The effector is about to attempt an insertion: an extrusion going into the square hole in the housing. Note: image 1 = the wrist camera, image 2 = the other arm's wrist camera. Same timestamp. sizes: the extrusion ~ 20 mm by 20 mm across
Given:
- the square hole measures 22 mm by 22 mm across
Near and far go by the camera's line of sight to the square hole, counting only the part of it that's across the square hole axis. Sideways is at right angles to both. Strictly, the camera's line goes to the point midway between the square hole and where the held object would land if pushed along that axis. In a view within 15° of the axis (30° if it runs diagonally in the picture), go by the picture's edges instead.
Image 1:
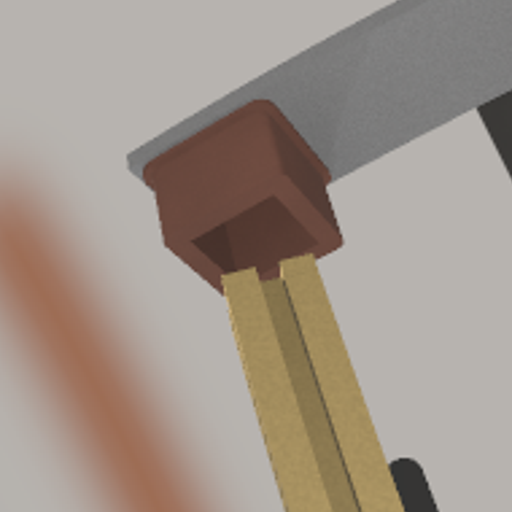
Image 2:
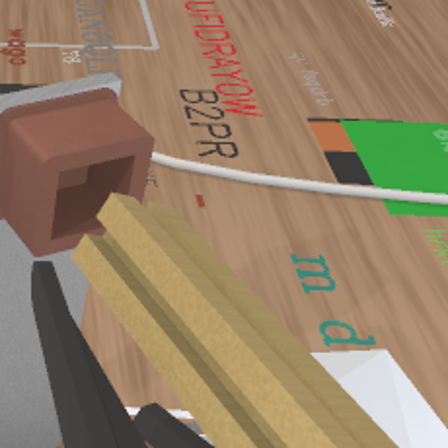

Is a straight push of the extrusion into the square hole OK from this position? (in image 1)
No. Roll the extrusion 25° anticlockwise, as seen from its back end. Then guide it straight in.
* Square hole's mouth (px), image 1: (256, 242)
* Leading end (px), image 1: (270, 292)
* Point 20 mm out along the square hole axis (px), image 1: (274, 311)
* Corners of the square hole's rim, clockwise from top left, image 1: (190, 241), (273, 194), (319, 243), (240, 286)
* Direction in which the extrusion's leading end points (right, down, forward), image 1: [-0.33, -0.82, 0.47]
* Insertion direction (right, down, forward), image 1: [-0.30, -0.82, 0.49]
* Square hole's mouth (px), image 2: (92, 198)
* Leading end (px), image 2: (120, 230)
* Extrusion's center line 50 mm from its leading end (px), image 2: (238, 370)
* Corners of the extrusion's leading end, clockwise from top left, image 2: (111, 192), (171, 205), (128, 266), (70, 256)
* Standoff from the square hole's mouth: 15 mm
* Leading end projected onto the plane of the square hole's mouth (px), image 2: (91, 199)
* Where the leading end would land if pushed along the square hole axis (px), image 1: (257, 242)
